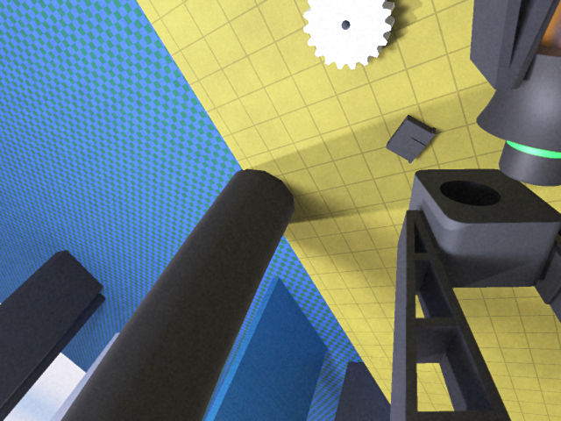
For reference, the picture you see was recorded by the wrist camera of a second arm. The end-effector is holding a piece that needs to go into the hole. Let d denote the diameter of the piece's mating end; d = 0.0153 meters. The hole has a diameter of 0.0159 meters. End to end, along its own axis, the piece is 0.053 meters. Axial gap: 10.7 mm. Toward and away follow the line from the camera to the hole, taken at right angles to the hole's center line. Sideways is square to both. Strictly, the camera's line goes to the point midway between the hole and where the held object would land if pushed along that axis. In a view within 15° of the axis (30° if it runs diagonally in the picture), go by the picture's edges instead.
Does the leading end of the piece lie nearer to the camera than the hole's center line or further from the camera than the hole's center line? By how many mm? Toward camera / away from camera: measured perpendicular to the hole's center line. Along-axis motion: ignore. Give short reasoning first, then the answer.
Tip at [532, 172], hole at [469, 192]
Gap along the axis ≈ 10.7 mm
Pushed straight in, it lands at [519, 210]
Its miss has a component of 6.8 px nearer to the camera
Scale that way ≈ 1.57 px/mm
Offset = 6.8 / 1.57 = 4.3 mm
Final answer: nearer, 4.3 mm

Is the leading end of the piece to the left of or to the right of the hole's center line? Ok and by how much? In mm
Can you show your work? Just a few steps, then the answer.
Tip at [532, 172], hole at [469, 192]
Gap along the axis ≈ 10.7 mm
Pushed straight in, it lands at [519, 210]
Its miss has a component of 52.9 px to the right
Scale that way ≈ 4.17 px/mm
Offset = 52.9 / 4.17 = 12.7 mm
Final answer: right, 12.7 mm
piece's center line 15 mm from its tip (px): [554, 112]
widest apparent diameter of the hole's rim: 62 px
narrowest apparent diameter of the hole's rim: 23 px
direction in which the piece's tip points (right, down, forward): [0.00, 0.85, 0.52]
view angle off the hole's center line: 66°
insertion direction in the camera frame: [0.01, 0.87, 0.49]
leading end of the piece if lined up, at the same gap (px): [478, 157]
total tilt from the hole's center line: 2°
